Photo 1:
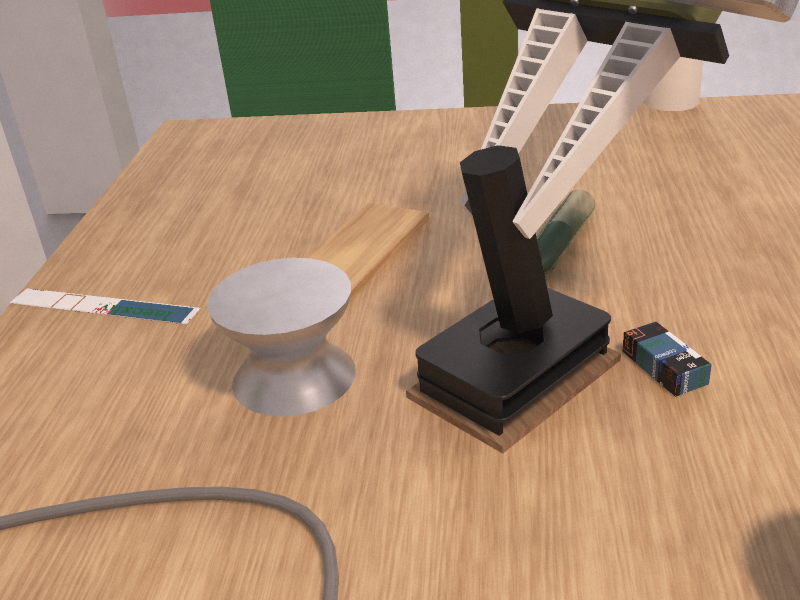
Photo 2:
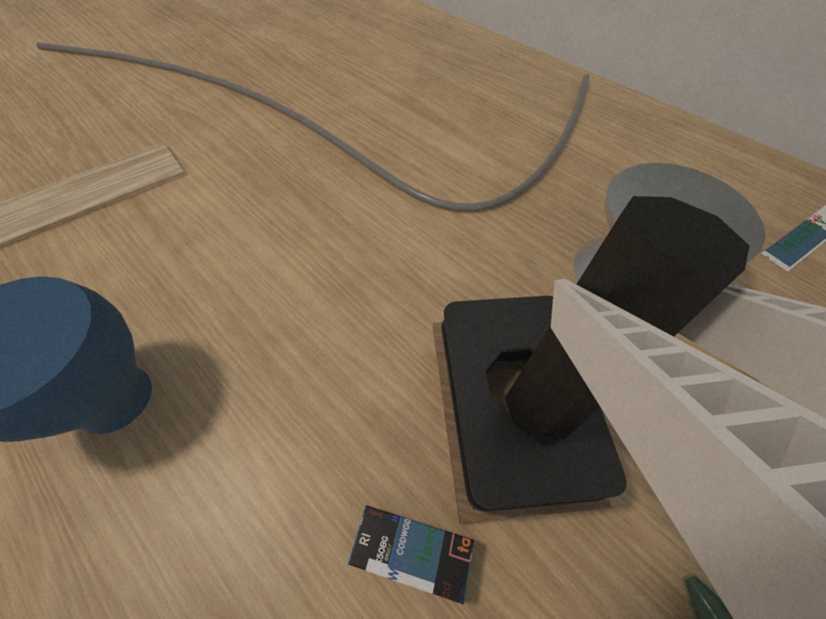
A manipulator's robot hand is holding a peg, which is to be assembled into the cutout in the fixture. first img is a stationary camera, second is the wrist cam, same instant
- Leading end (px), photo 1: [525, 315]
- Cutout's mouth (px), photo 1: [511, 334]
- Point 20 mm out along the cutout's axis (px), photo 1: [511, 302]
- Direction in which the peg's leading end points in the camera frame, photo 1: [0.26, 0.81, 0.53]
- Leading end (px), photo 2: [539, 407]
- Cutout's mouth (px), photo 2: [524, 381]
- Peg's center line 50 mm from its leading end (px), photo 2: [596, 337]
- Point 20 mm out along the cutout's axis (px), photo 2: [538, 363]
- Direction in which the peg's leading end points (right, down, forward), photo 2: [-0.11, 0.65, 0.75]
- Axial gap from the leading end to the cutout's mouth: 4.1 mm
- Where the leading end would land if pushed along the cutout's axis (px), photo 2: [537, 410]
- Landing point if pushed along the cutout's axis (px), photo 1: [525, 322]
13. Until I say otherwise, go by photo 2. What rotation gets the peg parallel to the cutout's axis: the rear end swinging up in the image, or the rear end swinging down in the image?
Down
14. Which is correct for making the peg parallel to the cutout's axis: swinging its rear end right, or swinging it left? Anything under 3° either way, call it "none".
Left
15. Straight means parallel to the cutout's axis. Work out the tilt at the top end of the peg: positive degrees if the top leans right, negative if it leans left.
+5.7°
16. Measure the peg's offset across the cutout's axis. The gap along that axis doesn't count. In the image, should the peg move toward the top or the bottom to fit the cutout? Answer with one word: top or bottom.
top
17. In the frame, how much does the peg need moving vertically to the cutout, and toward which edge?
13.3 mm, toward the top edge
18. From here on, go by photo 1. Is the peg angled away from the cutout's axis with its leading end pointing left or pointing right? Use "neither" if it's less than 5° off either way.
Right
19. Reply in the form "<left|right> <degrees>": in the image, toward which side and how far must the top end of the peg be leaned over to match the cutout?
right 10.3
